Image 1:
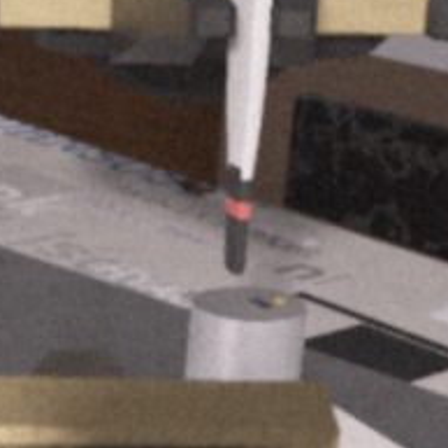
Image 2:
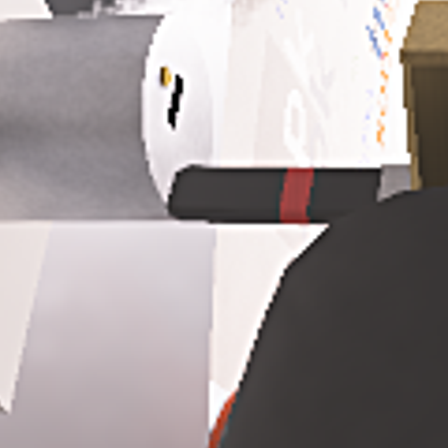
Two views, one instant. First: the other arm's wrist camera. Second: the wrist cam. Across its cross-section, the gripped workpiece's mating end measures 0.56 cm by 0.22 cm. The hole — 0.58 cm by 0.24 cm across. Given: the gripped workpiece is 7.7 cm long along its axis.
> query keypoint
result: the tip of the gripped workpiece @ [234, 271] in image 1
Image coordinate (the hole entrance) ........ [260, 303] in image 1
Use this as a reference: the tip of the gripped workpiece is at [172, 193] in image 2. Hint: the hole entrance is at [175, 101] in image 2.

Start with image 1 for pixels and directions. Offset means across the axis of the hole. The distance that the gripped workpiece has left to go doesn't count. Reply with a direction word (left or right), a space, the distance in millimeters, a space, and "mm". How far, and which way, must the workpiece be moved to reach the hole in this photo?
right 5.4 mm
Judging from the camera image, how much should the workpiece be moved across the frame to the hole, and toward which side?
5.4 mm toward the right
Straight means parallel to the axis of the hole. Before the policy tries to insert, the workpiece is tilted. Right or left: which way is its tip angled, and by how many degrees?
Right, 1.8 degrees
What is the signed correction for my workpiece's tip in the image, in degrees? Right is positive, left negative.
-1.8°
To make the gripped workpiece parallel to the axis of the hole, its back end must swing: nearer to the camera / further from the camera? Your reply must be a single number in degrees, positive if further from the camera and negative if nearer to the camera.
1.0
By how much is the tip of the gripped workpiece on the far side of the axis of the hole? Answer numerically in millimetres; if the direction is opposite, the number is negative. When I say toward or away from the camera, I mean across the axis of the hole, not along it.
10.0
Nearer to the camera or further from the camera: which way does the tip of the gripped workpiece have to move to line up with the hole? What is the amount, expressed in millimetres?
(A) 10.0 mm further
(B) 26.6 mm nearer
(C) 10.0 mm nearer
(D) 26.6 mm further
C
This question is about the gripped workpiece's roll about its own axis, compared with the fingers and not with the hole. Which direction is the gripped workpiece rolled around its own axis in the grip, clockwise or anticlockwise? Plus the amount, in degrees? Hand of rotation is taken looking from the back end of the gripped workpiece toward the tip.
Can't tell exactly from this view: probably between 13.0° anticlockwise and 46.0° anticlockwise. I'd look again from closer, or from another side.
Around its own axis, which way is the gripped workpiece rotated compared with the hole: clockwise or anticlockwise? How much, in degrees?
Unclear from this view: somewhere between 18.0° clockwise and 15.0° anticlockwise. I'd look again from closer, or from another side.
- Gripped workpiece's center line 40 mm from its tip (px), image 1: [248, 47]
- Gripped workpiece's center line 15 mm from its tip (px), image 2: [329, 195]
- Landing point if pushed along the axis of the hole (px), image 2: [150, 193]
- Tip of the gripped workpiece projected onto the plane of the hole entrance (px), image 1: [232, 283]
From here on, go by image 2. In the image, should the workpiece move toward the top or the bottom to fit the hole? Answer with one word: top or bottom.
top
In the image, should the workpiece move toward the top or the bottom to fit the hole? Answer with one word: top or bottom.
top
